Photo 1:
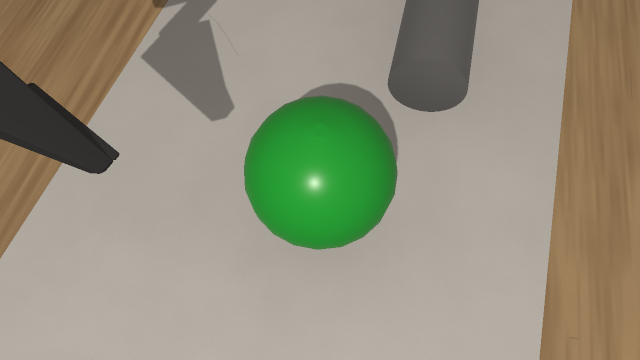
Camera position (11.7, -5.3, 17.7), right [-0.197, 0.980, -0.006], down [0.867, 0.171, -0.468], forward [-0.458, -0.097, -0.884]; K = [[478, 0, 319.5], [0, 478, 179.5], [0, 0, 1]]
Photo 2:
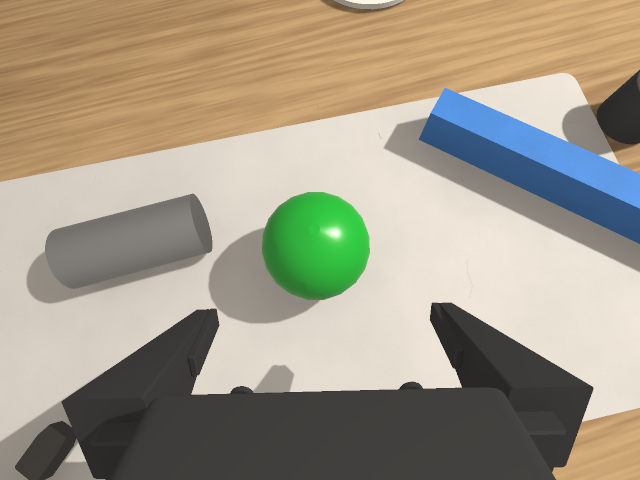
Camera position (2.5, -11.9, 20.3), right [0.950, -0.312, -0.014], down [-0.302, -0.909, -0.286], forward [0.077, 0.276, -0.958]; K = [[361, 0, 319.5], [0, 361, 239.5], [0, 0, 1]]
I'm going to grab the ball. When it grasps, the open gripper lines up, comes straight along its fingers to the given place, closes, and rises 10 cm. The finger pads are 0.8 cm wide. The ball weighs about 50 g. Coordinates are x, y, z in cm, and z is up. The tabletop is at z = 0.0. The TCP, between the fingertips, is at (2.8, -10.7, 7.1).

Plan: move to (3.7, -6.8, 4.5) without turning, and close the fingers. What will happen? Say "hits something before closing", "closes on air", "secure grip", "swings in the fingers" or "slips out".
slips out

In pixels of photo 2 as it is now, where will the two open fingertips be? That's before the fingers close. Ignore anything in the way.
(232, 233) and (398, 228)

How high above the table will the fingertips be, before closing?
4.5 cm
